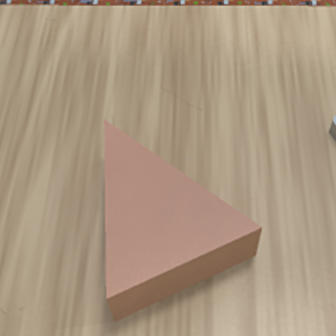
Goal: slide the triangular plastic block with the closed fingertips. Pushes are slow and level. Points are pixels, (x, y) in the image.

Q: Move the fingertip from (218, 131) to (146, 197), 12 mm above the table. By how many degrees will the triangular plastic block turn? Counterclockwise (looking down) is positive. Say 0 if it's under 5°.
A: 23
